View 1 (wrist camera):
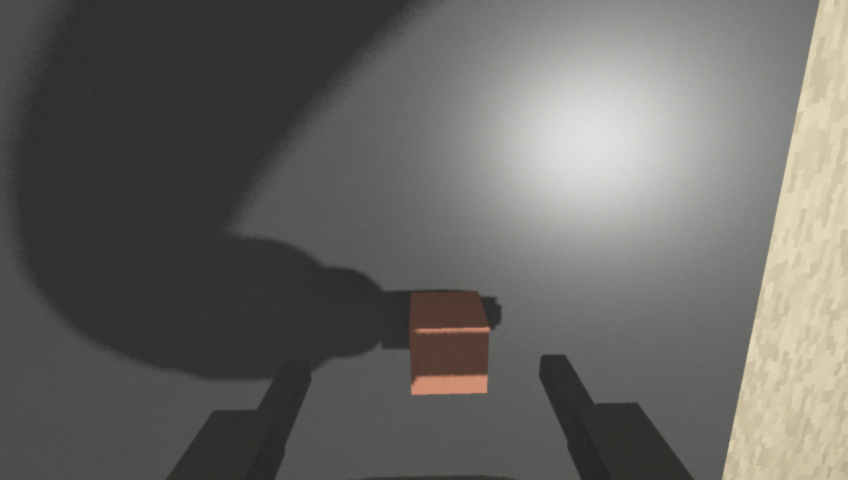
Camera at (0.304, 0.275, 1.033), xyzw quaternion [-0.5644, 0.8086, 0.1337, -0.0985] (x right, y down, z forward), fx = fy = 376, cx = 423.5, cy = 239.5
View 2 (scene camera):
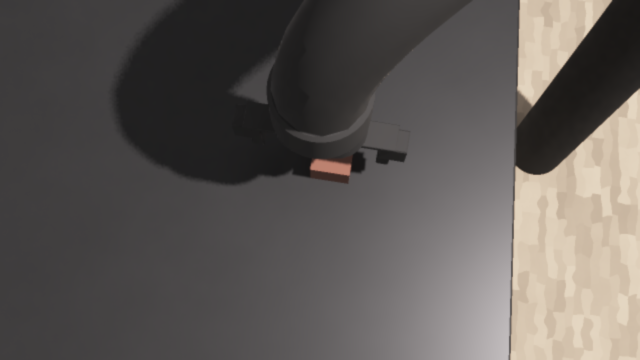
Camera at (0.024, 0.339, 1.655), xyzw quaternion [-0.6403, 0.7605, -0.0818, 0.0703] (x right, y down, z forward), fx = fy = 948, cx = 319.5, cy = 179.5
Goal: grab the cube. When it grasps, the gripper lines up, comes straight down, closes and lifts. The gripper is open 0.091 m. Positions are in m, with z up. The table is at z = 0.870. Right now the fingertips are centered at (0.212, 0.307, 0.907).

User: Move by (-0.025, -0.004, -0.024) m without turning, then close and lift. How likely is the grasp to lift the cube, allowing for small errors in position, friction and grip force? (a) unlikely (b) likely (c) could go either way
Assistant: c

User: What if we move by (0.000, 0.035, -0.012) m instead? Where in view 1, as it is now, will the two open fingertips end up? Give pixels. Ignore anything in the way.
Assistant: (247, 372) and (453, 369)

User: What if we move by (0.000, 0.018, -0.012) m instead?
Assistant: (281, 362) and (489, 358)

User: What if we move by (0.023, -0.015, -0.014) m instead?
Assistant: (329, 292) and (549, 288)

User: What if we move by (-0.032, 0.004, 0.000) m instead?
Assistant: (334, 428) and (546, 424)

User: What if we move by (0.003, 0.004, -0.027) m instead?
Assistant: (316, 327) and (510, 324)

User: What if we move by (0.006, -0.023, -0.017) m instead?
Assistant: (365, 316) and (575, 312)

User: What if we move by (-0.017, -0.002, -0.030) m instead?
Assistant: (347, 354) and (532, 351)

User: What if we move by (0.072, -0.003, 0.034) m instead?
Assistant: (161, 231) and (519, 225)
